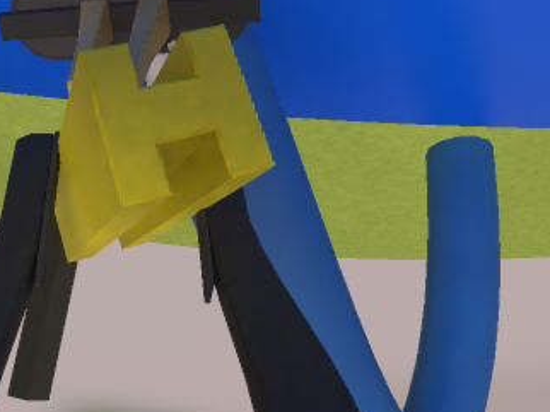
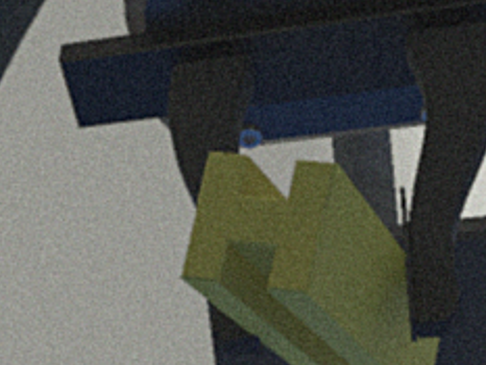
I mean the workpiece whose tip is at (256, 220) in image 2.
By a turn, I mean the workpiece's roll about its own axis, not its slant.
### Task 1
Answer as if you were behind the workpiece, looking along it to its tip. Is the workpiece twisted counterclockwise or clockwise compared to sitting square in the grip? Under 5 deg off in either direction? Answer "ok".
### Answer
Counterclockwise
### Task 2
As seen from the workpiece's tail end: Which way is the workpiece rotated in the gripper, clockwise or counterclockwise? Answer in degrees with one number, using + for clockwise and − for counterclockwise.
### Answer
-16
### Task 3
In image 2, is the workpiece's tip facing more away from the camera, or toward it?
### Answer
Toward
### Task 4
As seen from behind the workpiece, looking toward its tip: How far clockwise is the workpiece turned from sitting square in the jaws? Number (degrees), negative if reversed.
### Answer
-16
